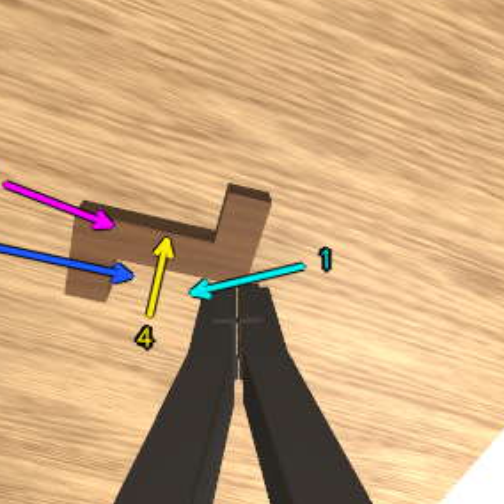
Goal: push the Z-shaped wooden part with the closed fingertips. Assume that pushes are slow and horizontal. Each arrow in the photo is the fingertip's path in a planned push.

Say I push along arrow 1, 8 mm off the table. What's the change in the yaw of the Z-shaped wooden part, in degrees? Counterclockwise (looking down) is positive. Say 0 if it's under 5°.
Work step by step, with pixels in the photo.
The push goes from (301, 266) to (193, 292).
In the photo, it goes mostly left.
The center of mass is at (165, 244).
The push's line passes below the center of mass.
Pushing left, below the center of mass, turns it clockwise.
Answer: -21
